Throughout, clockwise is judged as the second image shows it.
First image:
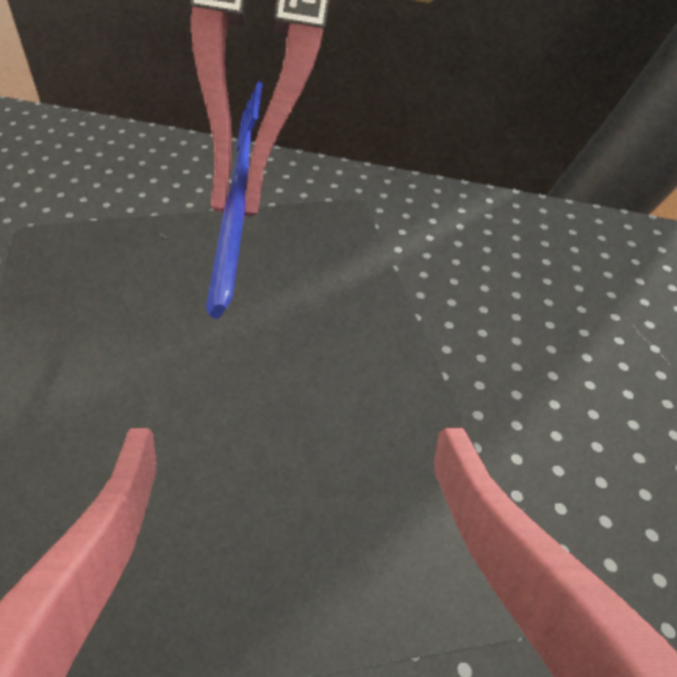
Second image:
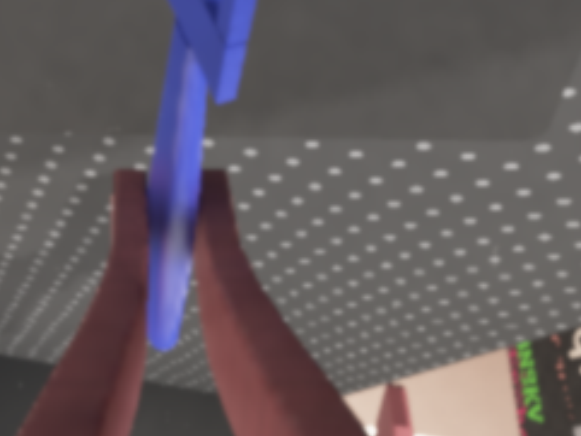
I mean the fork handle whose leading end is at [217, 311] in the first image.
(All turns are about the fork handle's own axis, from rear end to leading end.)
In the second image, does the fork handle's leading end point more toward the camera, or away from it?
away

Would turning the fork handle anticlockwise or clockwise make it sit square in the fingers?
clockwise
